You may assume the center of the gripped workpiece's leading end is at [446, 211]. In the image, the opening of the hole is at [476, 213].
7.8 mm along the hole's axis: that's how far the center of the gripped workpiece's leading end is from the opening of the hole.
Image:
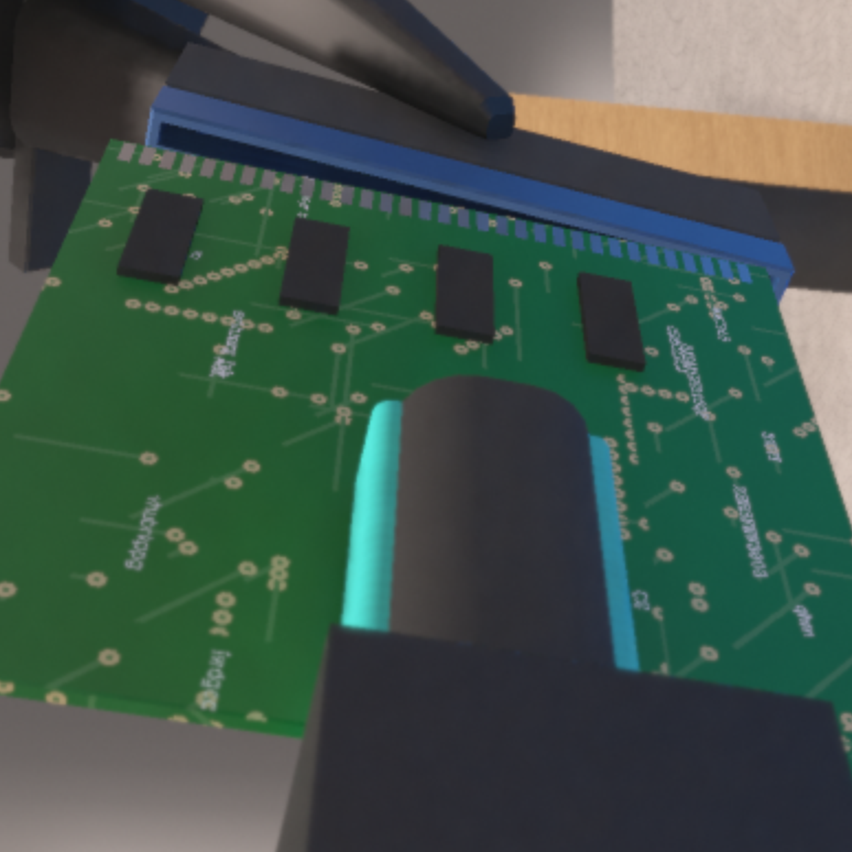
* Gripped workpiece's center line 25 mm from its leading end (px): [443, 350]
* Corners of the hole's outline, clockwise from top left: [163, 122], [777, 277], [768, 298], [159, 145]
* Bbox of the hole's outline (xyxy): [159, 122, 777, 298]
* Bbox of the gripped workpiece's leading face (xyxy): [123, 140, 753, 277]
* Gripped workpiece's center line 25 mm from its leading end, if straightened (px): [442, 326]
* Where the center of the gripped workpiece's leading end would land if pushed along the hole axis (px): [447, 181]

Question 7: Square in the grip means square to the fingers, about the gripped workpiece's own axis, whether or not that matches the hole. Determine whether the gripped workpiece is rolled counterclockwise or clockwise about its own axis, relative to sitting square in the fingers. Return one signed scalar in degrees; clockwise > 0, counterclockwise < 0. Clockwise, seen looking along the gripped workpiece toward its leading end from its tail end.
0

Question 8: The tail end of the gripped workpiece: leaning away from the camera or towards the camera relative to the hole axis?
Away

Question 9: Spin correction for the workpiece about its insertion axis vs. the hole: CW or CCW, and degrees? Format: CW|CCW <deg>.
CW 3

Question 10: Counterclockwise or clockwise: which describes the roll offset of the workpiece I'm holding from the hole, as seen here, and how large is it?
Counterclockwise, 3°.

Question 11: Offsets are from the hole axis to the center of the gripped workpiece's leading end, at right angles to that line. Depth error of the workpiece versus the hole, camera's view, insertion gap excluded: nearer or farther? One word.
nearer
